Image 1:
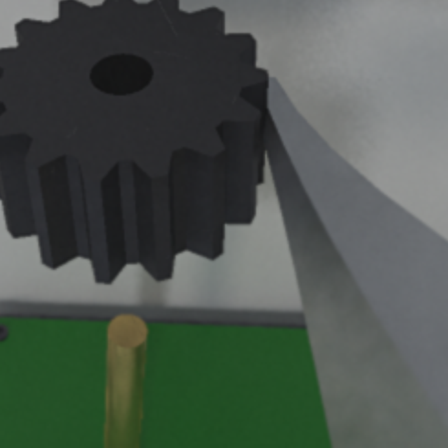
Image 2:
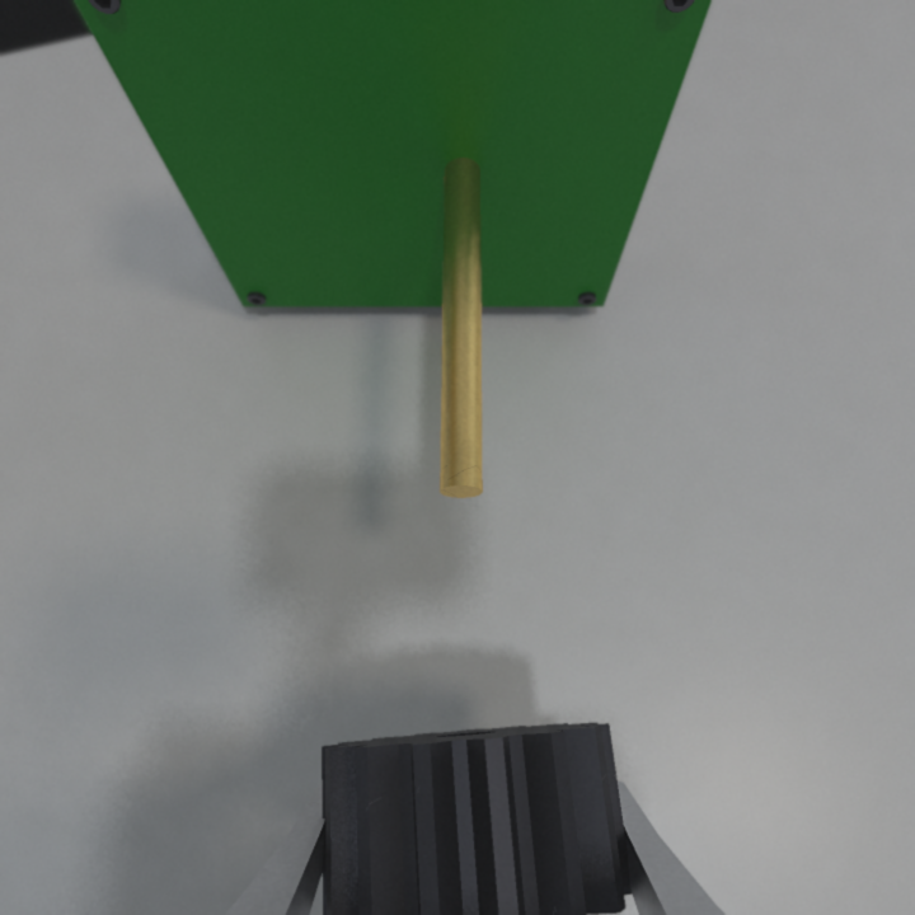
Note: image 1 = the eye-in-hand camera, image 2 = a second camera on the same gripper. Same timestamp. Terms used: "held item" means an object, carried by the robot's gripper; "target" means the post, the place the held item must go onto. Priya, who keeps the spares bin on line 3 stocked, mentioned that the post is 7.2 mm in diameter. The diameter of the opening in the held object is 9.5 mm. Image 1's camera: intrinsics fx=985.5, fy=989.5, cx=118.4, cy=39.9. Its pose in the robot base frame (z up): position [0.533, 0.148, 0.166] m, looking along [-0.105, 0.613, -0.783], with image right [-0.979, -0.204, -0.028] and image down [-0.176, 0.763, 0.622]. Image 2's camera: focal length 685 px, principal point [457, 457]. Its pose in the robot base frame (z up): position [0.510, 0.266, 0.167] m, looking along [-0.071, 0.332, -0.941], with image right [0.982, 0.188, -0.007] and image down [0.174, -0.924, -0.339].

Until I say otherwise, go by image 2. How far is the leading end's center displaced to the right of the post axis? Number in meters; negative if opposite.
+0.0008
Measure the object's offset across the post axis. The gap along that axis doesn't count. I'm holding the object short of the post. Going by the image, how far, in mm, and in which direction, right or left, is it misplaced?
0.8 mm, right
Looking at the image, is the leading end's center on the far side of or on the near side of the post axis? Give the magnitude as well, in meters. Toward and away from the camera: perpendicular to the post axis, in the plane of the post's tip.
Far side, 0.0028 m
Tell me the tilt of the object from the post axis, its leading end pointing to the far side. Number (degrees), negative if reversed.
0
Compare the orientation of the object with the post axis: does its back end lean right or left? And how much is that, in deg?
Right, 5°
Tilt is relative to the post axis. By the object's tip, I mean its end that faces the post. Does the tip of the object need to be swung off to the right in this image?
Yes.
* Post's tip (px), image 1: [127, 330]
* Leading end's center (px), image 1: [129, 175]
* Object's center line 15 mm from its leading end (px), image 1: [124, 107]
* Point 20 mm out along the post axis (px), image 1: [130, 260]
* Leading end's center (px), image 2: [465, 734]
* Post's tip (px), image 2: [461, 491]
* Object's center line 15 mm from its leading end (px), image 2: [473, 845]
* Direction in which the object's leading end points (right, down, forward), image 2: [-0.08, -0.94, 0.34]
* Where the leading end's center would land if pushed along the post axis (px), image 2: [466, 496]
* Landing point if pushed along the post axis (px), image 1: [123, 317]
